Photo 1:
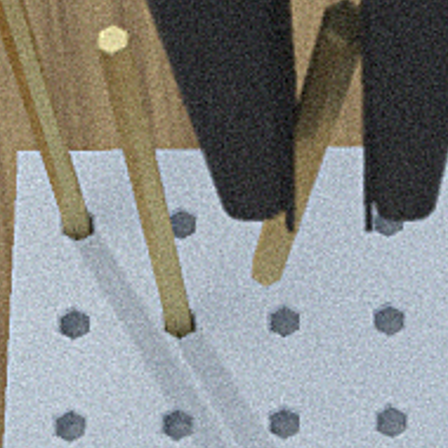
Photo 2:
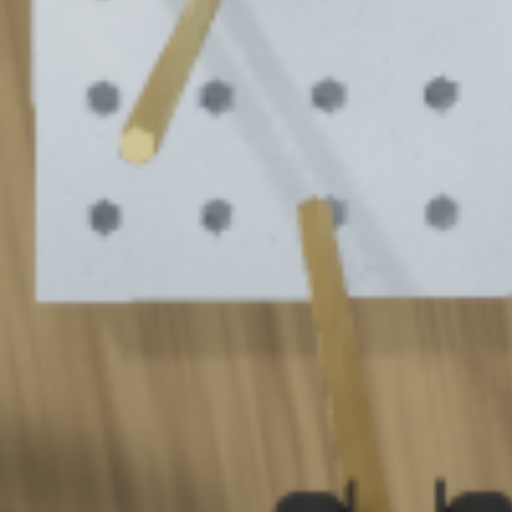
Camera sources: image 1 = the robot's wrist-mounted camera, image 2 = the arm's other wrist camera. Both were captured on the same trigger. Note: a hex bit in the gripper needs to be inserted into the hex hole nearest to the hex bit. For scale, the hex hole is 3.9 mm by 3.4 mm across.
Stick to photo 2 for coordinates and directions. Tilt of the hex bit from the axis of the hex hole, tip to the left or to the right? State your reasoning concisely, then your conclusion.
Tip at x=313, y=210
30 mm back along its center line: x=360, y=471
If it were straight, that would be at x=290, y=382
The difference has a component of 81.6 px to the right
At about 14.55 px/mm, that's 81.6 / 14.55 = 5.6 mm
Its tail end leans asin(5.6 / 30) = 11° that way, so its tip points to the left
=> left
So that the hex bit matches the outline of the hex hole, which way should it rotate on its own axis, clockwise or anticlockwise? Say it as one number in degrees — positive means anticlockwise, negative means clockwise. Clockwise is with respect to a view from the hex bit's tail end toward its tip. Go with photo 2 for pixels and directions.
1
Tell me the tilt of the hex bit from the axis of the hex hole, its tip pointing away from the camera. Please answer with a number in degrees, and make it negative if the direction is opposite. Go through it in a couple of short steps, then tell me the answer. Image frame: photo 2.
Tip at x=313, y=210
30 mm back along its center line: x=360, y=471
If it were straight, that would be at x=290, y=382
The difference has a component of 86.8 px further from the camera
At about 14.63 px/mm, that's 86.8 / 14.63 = 5.9 mm
Its tail end leans asin(5.9 / 30) = 11° that way, so its tip points nearer to the camera
=> -11
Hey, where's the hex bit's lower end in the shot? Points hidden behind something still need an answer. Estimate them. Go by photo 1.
x=266, y=271
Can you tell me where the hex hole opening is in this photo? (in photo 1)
x=284, y=422
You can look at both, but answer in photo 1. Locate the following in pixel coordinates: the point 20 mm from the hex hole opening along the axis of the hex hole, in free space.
x=273, y=339
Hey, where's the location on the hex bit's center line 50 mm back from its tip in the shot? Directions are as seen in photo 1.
x=335, y=54
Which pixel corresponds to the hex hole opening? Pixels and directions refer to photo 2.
x=328, y=97
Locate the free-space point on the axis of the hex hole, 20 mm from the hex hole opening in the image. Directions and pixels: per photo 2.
x=320, y=164
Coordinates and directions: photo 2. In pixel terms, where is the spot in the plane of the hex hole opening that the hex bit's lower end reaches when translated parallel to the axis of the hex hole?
x=328, y=91
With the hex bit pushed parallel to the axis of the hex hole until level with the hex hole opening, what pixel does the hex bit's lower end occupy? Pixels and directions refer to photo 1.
x=284, y=417
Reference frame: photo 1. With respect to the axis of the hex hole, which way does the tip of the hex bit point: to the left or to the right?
left
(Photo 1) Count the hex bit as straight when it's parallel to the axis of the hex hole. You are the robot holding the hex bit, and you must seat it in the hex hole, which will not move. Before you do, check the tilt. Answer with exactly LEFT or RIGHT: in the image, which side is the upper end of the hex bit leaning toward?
RIGHT
